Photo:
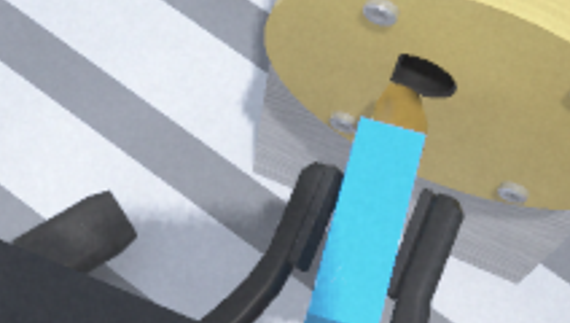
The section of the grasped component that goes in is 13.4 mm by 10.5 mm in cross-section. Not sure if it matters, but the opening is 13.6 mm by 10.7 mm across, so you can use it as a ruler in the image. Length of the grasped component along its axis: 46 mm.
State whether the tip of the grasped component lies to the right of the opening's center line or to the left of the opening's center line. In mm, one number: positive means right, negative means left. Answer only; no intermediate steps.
-2.0
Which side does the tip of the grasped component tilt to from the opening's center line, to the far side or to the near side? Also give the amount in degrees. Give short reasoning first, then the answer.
If it were straight, the grasped component would be seen about 65° from end-on
It's seen about 65° from end-on
Its rear end leans 65 - 65 = 0°
Answer: 0°
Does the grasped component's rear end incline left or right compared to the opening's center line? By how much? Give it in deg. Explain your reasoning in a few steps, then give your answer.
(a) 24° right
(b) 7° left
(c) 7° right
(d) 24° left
Tip at [398, 94]
30 mm back along its center line: [360, 244]
If it were straight, that would be at [339, 237]
The difference has a component of 22.3 px right
At about 5.74 px/mm, that's 22.3 / 5.74 = 3.9 mm
Its rear end leans asin(3.9 / 30) = 7° that way, so its tip points left
Answer: c
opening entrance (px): [418, 76]
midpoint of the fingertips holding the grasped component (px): [384, 181]
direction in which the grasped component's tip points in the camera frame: [0.28, -0.89, 0.35]
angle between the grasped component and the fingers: 9°
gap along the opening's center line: 5.9 mm
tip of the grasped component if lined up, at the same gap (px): [407, 102]
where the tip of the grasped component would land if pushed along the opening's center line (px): [410, 67]
